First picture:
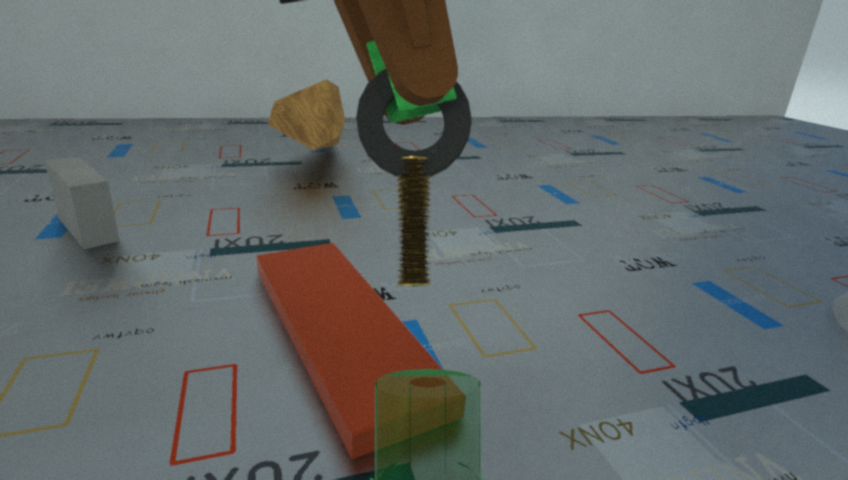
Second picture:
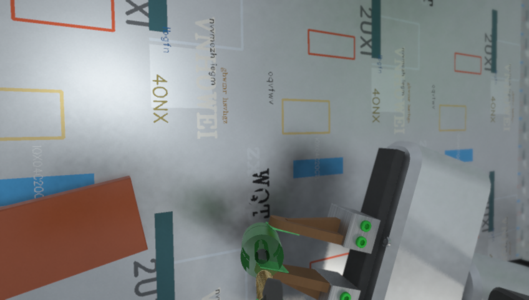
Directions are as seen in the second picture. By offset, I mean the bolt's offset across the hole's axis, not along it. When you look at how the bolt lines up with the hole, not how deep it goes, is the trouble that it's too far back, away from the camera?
Yes
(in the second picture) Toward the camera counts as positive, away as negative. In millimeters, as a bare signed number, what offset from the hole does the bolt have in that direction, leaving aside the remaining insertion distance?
-3
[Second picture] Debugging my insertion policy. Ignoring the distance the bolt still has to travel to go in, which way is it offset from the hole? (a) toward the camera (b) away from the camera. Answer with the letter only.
b
